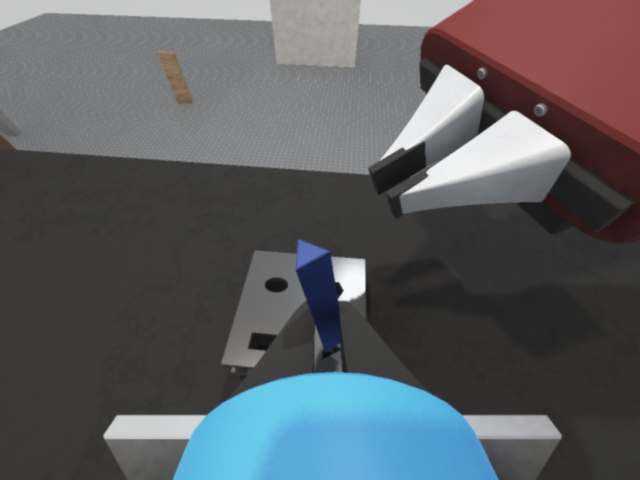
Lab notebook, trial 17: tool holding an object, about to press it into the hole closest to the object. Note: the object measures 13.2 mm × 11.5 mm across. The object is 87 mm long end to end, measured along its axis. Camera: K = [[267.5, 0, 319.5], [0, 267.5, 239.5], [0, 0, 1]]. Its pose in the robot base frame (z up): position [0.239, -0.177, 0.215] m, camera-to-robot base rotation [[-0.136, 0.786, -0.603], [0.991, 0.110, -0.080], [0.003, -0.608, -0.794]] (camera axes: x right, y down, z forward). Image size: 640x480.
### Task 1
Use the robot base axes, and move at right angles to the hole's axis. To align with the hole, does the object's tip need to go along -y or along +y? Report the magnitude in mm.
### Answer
-y, 0.8 mm
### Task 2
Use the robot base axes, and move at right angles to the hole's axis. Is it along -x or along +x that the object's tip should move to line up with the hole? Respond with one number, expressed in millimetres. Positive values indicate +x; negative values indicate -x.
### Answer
0.5
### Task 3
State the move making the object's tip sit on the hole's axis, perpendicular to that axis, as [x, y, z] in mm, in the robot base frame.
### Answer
[0.5, -0.8, 0.0]
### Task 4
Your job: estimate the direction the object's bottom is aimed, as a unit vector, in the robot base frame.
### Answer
[0.02, 0.13, -0.99]
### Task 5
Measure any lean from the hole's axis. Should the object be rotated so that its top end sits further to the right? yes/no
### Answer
yes
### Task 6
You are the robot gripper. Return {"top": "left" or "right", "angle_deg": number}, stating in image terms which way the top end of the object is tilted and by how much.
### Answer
{"top": "left", "angle_deg": 8}
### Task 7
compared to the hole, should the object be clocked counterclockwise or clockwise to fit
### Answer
clockwise
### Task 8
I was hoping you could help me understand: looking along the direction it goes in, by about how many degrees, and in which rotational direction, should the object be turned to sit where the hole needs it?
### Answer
5° clockwise
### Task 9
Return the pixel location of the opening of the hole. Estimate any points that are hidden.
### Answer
(329, 348)
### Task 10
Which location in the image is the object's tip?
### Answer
(331, 341)
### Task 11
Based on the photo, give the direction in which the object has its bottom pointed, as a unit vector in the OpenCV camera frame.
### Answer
[0.13, 0.63, 0.76]
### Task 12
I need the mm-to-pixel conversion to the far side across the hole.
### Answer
1.7
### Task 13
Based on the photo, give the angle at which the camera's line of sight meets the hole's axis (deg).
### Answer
16°
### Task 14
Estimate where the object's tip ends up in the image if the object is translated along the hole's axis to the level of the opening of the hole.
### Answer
(330, 347)
